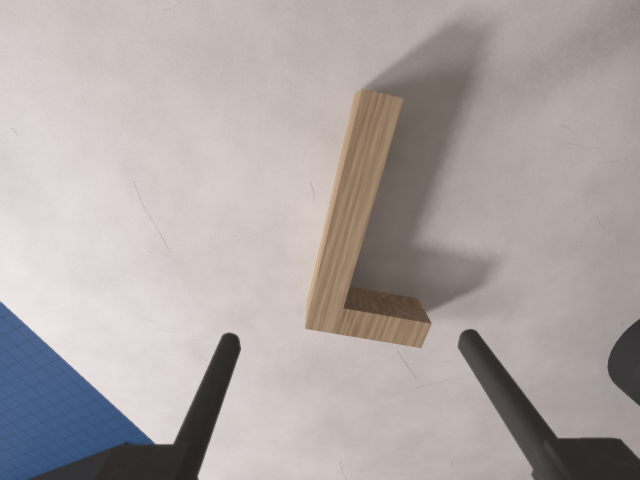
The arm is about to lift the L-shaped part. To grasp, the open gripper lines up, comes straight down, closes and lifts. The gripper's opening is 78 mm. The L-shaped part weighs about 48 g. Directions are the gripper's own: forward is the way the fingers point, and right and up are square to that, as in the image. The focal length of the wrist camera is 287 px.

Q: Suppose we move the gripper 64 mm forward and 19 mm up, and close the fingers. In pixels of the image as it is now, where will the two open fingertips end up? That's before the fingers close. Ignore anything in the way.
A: [266, 230] and [409, 228]

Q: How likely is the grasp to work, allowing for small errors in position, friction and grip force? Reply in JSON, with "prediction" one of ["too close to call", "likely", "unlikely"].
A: {"prediction": "likely"}
